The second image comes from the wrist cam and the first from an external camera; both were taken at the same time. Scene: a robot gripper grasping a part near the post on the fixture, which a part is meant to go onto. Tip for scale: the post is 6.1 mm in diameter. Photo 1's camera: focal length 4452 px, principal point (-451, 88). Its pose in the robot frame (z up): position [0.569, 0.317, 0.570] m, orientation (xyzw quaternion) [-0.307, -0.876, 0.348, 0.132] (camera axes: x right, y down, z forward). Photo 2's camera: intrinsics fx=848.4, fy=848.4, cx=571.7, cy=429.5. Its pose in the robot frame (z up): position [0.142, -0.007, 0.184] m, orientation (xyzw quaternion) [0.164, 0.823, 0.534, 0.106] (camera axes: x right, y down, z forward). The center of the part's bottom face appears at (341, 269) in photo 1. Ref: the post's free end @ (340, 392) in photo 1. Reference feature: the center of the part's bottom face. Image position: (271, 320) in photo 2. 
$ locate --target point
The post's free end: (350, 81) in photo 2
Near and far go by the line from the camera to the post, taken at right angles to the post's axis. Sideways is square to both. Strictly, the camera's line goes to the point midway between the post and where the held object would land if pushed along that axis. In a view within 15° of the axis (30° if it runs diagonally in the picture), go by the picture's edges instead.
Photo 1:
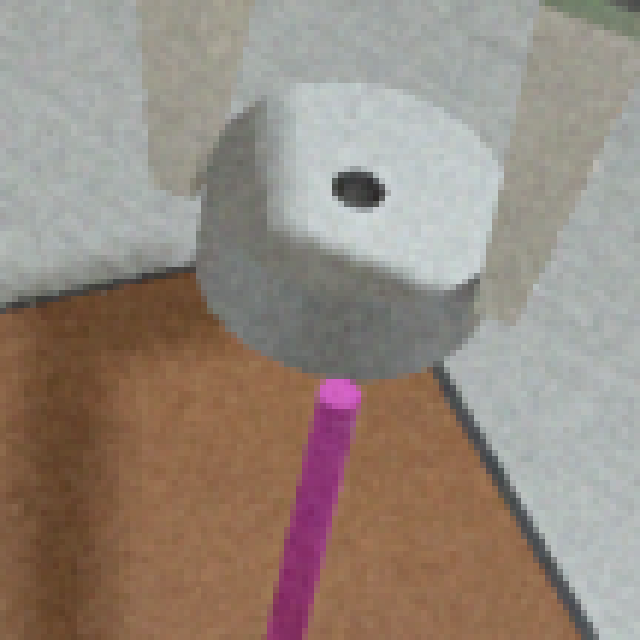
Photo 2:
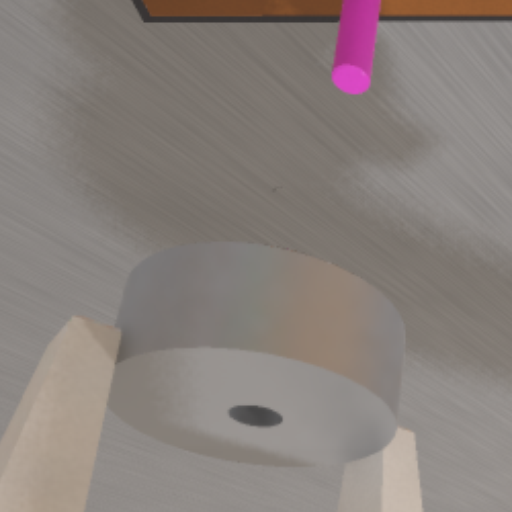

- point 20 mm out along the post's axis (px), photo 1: (360, 301)
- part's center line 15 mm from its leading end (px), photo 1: (357, 195)
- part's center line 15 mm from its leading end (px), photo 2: (256, 409)
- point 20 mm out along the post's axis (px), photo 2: (336, 179)
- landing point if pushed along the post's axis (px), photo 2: (304, 121)
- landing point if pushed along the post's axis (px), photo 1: (301, 452)
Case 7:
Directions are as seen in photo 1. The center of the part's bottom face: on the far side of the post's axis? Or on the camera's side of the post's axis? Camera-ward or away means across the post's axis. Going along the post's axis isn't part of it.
camera's side
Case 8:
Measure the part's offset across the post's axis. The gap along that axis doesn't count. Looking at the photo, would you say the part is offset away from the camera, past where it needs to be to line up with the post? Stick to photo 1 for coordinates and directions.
No
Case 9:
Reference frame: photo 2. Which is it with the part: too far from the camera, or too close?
Too far from the camera, 11.8 mm.
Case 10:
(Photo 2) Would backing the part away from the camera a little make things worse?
Yes
